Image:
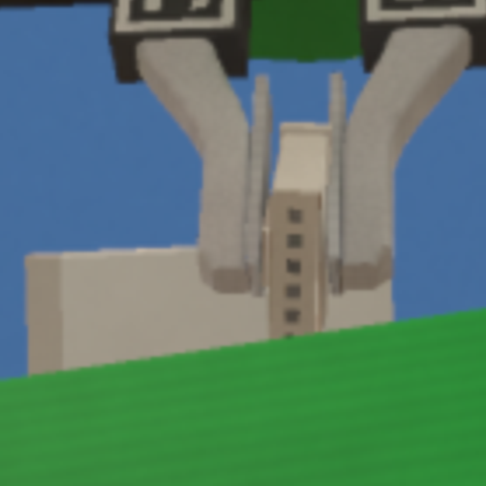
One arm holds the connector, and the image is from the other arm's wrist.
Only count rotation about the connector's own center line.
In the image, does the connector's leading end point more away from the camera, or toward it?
Toward

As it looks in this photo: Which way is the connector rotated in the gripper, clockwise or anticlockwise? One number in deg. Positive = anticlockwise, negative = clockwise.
-5

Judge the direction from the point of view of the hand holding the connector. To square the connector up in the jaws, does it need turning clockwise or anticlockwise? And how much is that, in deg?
5° clockwise

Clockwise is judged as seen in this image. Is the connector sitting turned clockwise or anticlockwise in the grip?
Clockwise

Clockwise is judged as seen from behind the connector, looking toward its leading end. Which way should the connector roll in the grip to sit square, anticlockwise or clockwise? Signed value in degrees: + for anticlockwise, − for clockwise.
-5
